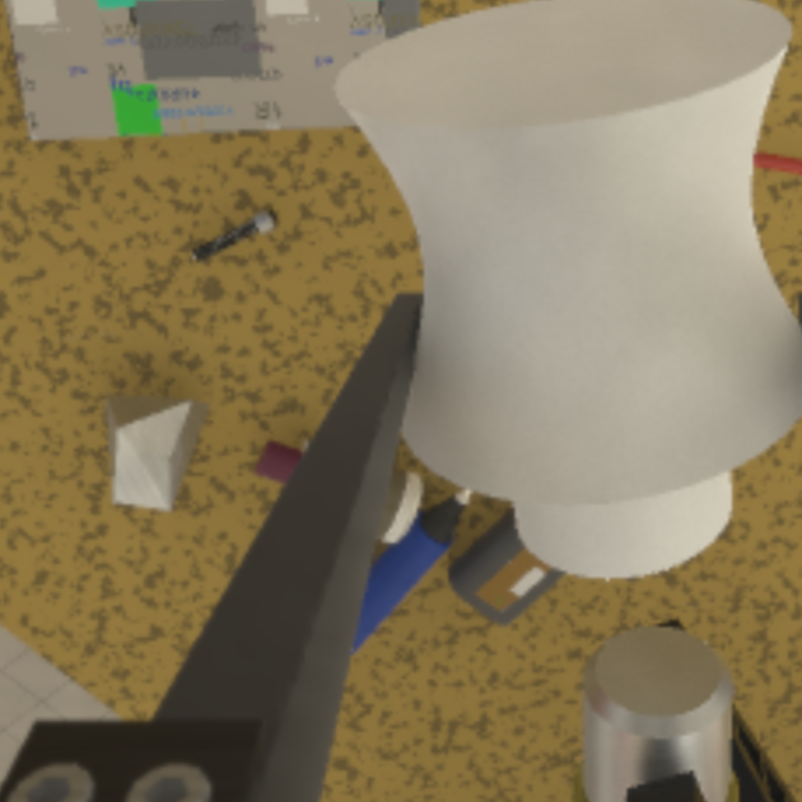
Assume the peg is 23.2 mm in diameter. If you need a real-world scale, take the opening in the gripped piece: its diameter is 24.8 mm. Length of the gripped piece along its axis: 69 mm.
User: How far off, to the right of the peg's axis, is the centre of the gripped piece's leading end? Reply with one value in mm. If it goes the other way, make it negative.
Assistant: -5.3
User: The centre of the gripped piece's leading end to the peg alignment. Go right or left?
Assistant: Right
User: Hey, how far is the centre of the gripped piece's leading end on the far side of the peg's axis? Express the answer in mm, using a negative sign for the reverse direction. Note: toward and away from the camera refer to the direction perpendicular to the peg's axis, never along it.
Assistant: -3.3
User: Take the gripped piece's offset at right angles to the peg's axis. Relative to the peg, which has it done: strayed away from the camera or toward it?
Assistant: toward
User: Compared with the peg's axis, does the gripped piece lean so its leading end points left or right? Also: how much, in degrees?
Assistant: Right, 7°
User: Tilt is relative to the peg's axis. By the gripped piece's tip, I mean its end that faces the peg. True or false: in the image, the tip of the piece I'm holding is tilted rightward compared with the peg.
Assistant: True
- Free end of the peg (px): [657, 669]
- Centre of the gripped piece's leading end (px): [624, 506]
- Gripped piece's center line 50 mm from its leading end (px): [581, 186]
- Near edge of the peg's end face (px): [658, 716]
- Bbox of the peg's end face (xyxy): [596, 626, 720, 716]
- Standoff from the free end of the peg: 31.4 mm
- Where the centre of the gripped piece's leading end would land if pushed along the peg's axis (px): [622, 684]
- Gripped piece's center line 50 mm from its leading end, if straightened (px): [626, 182]
